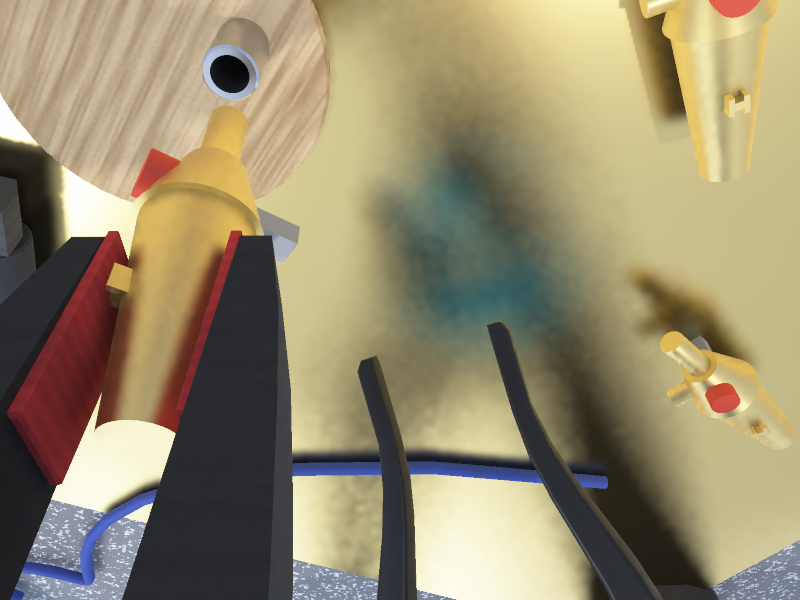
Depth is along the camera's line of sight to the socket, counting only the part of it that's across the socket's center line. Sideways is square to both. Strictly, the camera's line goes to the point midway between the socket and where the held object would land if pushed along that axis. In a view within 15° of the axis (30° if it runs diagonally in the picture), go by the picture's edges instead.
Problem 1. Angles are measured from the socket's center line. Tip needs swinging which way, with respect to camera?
Away from the camera.
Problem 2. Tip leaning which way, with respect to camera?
Toward the camera.
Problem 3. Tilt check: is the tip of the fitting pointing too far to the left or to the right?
left
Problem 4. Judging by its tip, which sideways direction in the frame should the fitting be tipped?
Right
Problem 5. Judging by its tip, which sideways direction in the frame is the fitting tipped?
Left
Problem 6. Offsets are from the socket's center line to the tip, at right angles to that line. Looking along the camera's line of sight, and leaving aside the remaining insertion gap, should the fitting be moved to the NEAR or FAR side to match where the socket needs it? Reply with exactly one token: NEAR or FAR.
NEAR
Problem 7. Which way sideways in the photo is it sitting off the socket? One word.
right
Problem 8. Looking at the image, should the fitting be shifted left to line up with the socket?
Yes
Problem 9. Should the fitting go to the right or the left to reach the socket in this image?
The left
